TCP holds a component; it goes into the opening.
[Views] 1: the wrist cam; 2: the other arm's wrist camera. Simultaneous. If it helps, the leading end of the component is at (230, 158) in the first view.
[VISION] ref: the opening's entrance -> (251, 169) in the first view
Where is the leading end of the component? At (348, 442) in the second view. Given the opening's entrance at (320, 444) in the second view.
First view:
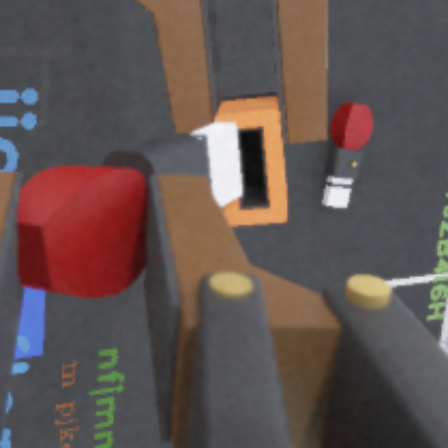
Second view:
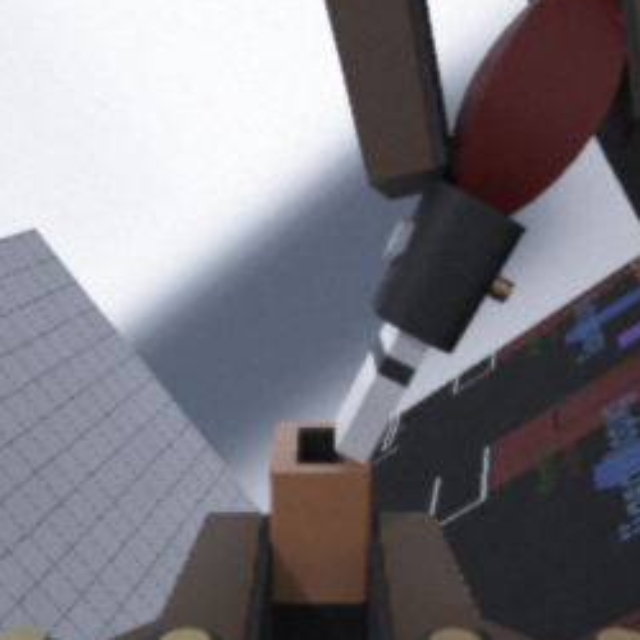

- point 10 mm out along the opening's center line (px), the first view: (249, 181)
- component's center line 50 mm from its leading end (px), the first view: (54, 243)
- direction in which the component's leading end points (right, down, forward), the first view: [0.61, -0.29, 0.74]
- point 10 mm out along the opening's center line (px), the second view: (320, 366)
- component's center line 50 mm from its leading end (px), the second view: (564, 37)
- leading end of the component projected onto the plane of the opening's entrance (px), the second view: (348, 451)
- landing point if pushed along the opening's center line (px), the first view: (230, 157)

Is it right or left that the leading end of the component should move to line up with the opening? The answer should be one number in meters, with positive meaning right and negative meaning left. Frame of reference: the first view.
+0.0039

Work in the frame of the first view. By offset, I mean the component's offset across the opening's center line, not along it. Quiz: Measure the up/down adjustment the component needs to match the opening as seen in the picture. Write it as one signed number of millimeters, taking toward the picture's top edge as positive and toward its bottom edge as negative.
-2.2 mm

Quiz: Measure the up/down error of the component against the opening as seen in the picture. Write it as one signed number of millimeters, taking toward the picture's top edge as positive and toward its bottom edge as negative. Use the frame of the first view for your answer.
+2.2 mm

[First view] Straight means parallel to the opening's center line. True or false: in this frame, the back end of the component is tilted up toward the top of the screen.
False

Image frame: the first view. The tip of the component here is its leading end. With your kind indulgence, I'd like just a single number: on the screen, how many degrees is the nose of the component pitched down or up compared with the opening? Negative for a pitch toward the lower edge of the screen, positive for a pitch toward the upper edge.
+4°

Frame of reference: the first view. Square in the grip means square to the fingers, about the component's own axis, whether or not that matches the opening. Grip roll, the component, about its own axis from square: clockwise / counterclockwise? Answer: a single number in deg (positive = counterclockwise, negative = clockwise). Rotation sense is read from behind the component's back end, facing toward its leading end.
+12
